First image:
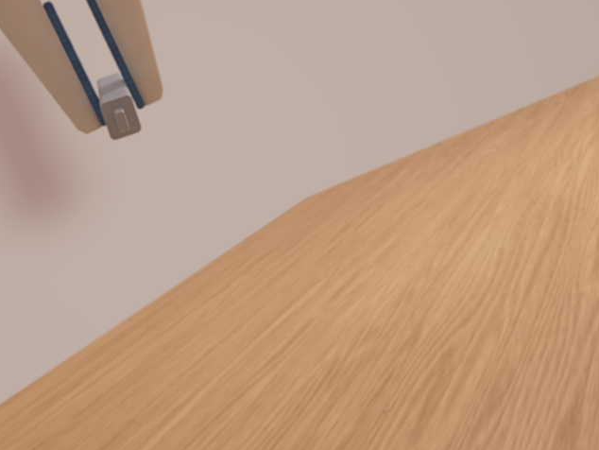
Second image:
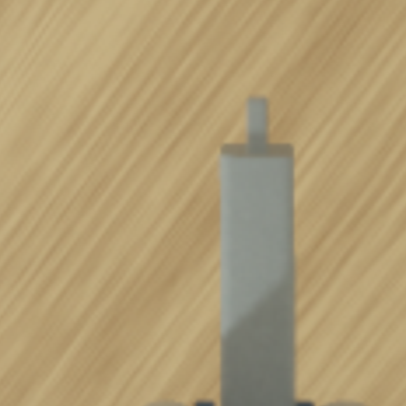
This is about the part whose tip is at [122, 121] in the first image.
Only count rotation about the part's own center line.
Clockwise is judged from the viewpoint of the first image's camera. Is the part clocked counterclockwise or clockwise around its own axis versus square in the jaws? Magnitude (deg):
clockwise, 6.9 deg

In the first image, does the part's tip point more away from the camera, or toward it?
toward

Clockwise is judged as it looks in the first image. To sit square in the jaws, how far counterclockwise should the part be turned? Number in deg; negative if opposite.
6.9
